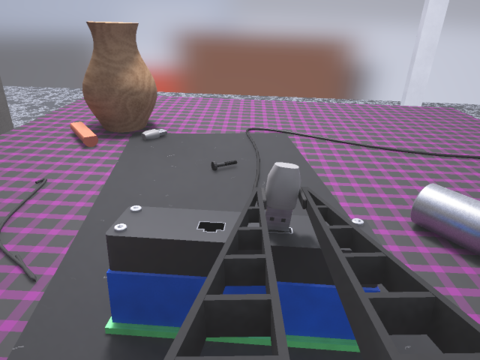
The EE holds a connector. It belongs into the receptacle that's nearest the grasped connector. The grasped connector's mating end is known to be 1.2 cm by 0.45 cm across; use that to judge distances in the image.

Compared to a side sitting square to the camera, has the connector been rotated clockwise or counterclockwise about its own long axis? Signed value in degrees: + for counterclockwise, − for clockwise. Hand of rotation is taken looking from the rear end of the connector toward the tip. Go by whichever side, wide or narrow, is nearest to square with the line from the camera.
+10
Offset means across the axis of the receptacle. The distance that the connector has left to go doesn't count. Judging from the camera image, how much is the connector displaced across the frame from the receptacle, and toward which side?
1.6 mm toward the left
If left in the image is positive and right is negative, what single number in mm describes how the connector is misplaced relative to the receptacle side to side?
+1.6 mm
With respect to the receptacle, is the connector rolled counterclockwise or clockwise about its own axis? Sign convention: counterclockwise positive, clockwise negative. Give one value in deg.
+3
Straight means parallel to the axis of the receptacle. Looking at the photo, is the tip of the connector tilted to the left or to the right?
To the left.
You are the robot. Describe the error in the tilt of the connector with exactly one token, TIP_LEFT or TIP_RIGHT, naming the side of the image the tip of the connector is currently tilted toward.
TIP_LEFT
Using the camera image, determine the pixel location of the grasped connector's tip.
(275, 228)
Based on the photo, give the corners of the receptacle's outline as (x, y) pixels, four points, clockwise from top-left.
(265, 226), (291, 228), (292, 233), (265, 231)
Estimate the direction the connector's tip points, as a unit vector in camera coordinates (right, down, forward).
[-0.13, 0.93, 0.34]
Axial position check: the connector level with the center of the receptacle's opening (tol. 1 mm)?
Yes
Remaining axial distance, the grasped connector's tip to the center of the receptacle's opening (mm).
0.7 mm
